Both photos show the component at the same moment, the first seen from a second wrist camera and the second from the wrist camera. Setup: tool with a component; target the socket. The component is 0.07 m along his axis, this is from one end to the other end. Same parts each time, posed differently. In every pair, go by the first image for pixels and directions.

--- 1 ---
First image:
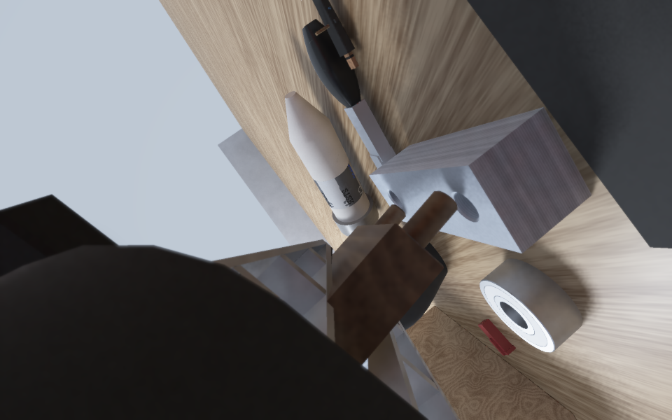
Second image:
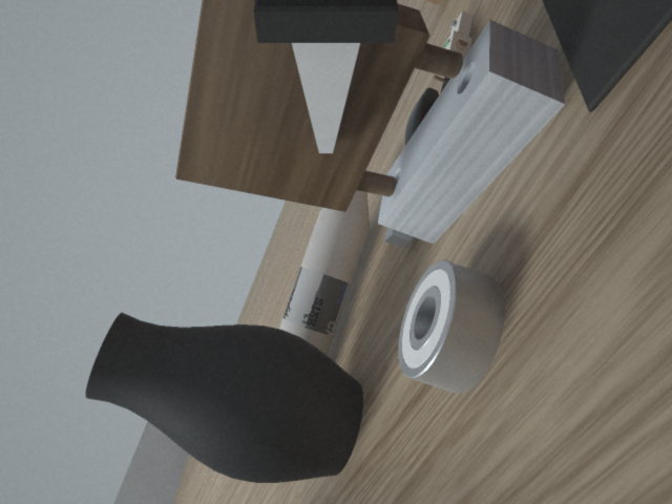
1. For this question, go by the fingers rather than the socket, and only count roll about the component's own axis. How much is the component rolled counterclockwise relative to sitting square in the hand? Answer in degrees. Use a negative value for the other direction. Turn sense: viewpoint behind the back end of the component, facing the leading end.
+11
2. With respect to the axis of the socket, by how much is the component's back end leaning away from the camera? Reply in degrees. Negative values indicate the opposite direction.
+4
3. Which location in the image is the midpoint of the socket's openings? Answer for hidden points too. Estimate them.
[421, 202]
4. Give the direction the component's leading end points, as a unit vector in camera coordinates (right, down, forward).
[0.67, -0.74, 0.08]
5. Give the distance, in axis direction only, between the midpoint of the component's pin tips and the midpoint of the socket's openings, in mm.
1.6

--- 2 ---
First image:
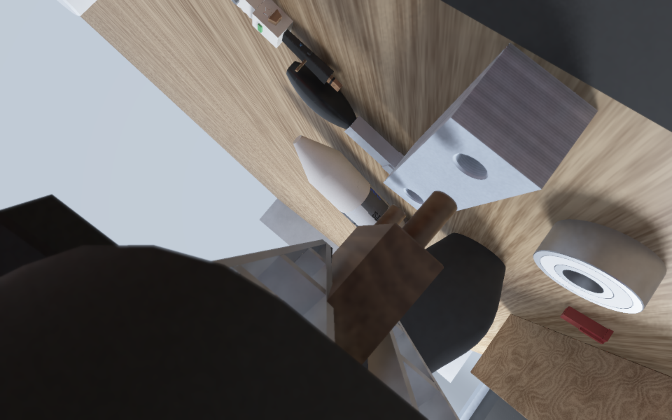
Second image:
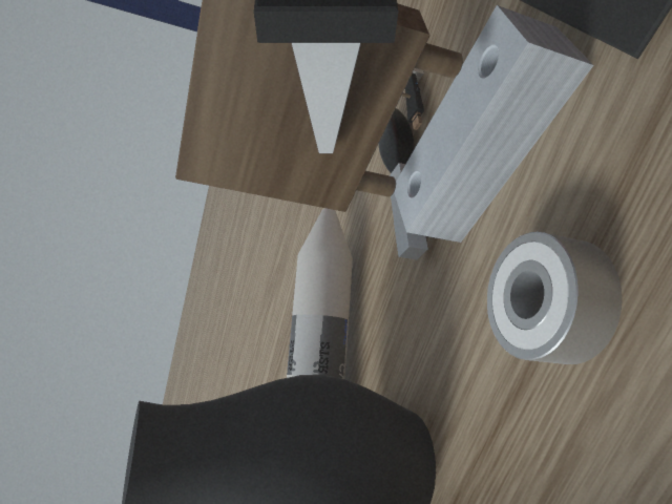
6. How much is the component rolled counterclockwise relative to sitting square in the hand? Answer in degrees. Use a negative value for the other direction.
+11
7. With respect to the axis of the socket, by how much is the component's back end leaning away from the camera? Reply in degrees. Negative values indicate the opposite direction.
+2
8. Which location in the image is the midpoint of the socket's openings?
[435, 184]
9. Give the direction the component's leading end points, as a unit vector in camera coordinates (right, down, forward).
[0.67, -0.74, 0.08]
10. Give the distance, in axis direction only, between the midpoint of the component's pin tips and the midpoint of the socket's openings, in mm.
7.4

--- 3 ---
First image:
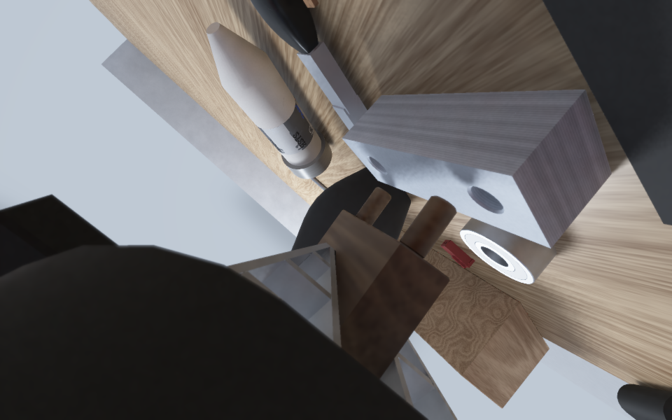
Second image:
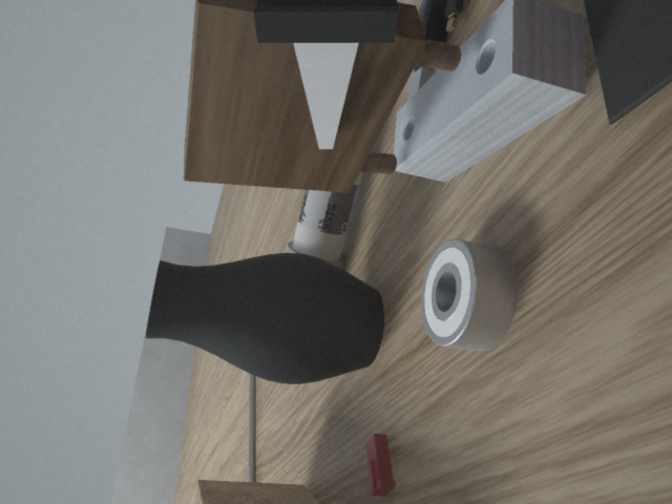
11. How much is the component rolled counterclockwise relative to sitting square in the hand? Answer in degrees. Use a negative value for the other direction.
0
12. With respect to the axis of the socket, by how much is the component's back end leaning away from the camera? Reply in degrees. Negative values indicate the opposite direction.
+5
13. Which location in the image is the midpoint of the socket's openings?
[419, 179]
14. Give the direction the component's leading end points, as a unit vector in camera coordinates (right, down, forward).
[0.59, -0.81, 0.01]
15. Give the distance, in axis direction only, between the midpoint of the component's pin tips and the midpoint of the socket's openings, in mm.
3.9

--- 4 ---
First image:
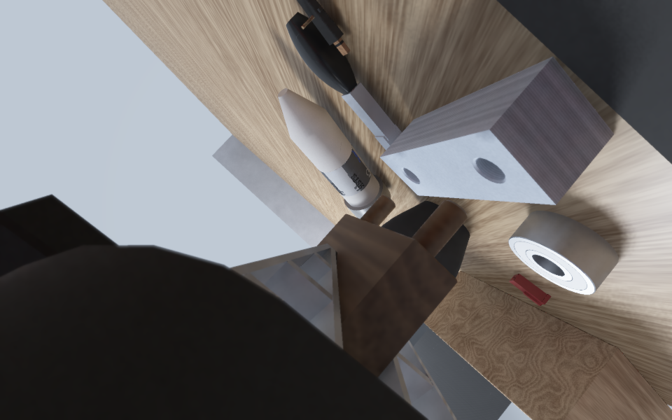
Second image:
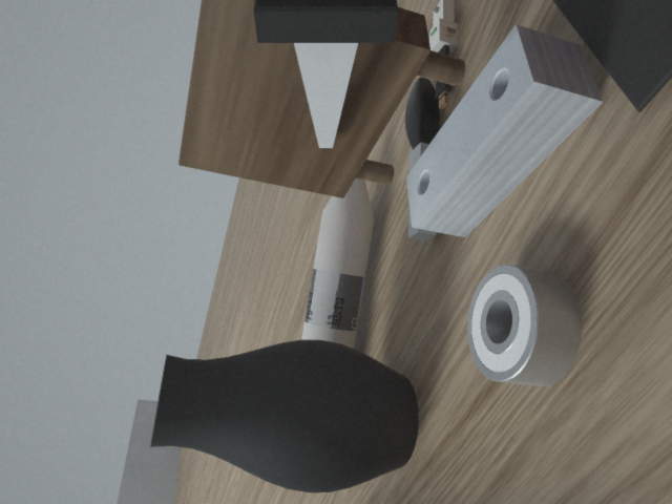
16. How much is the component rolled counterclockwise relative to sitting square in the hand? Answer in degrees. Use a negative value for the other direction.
0
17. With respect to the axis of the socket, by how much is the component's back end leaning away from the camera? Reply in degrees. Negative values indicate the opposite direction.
0
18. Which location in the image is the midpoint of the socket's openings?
[441, 173]
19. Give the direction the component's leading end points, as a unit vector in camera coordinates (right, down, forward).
[0.67, -0.74, 0.08]
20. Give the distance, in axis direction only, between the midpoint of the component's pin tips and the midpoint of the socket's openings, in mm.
12.4
